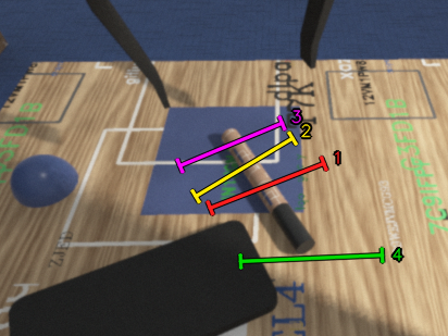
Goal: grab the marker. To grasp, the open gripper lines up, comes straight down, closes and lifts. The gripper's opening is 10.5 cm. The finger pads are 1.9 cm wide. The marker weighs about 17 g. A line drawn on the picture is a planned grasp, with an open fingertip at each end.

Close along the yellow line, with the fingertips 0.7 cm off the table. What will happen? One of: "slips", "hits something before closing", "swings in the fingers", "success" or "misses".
success
